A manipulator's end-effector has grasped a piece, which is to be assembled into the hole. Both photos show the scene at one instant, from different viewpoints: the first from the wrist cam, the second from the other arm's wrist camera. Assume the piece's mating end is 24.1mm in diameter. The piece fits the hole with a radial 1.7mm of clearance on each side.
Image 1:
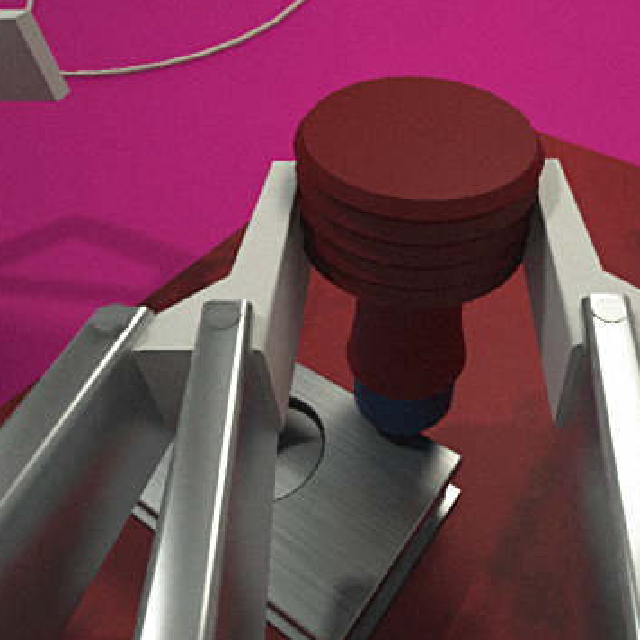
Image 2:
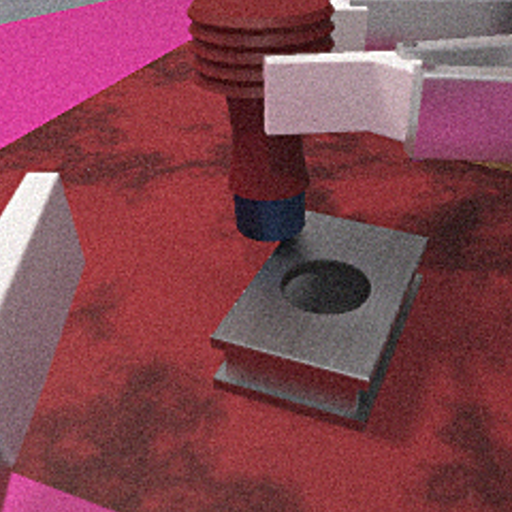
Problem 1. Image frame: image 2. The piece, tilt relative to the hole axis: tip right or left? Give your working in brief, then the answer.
Tip at (270, 225)
50 mm back along its center line: (264, 84)
If it were straight, that would be at (271, 87)
The difference has a component of 6.8 px left
At about 3.25 px/mm, that's 6.8 / 3.25 = 2.1 mm
Its back end leans asin(2.1 / 50) = 2° that way, so its tip points right
Final answer: right
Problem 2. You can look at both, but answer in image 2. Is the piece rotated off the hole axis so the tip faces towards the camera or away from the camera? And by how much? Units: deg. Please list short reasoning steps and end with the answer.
Tip at (270, 225)
50 mm back along its center line: (264, 84)
If it were straight, that would be at (271, 87)
The difference has a component of 3.3 px away from the camera
At about 1.22 px/mm, that's 3.3 / 1.22 = 2.7 mm
Its back end leans asin(2.7 / 50) = 3° that way, so its tip points towards the camera
Final answer: towards, 3°
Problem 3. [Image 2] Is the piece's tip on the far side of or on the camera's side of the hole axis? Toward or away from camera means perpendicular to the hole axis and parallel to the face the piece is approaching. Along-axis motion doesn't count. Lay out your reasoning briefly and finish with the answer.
Image 2: tip at (270, 225), hole at (326, 285)
Image 1: tip at (403, 394), hole at (263, 445)
Let g be the gap along the axis, d the offset away from image 2's camera, and s the offset to the right in image 2
s ≈ -18.8 mm
In image 2 it looks 19.9 mm out along the axis: 0.79 g + 0.61 d + 0.03 s = 19.9
In image 1 it looks -0.6 mm out along the axis: 0.54 g - 0.51 d - 0.67 s = -0.6
Solving: g = 3.3 mm, d = 29.3 mm
Final answer: far side
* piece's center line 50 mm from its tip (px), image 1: (413, 239)
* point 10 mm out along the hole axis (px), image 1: (255, 422)
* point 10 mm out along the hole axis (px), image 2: (327, 259)
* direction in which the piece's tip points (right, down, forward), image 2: [0.00, 0.85, 0.52]
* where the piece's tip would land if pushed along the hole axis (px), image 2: (270, 233)
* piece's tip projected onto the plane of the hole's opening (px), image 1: (403, 402)
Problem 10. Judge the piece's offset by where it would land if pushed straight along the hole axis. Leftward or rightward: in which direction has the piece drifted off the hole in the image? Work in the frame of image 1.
Rightward
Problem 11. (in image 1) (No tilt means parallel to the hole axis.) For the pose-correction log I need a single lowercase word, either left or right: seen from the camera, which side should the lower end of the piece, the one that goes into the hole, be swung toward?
right
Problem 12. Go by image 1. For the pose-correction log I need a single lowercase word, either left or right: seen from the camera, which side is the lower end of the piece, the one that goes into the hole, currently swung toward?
left
